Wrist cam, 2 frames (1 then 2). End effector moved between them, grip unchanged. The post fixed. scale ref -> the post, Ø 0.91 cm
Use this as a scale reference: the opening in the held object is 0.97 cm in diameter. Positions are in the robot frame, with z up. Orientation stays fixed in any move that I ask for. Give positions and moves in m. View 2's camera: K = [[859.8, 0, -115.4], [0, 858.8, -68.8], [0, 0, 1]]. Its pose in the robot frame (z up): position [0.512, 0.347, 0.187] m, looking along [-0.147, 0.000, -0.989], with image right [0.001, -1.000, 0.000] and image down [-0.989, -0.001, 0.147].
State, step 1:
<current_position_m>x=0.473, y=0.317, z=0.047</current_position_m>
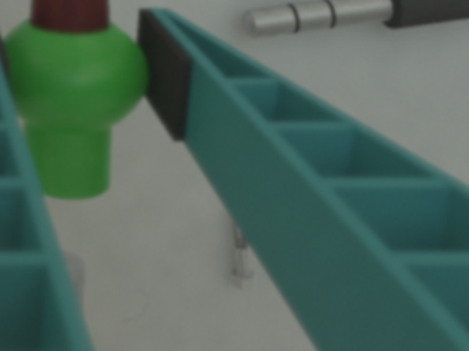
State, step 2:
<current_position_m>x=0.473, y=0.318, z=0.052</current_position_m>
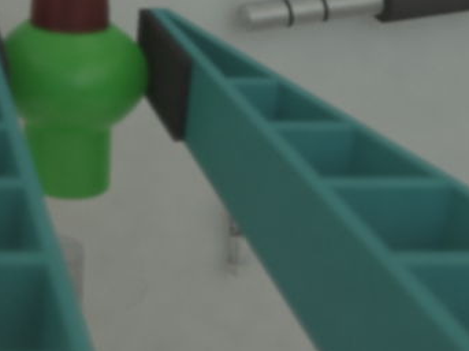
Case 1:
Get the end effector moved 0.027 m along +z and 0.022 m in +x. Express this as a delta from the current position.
x=0.022, y=0.000, z=0.027
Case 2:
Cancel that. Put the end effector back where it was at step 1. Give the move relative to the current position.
x=0.000, y=-0.001, z=-0.005
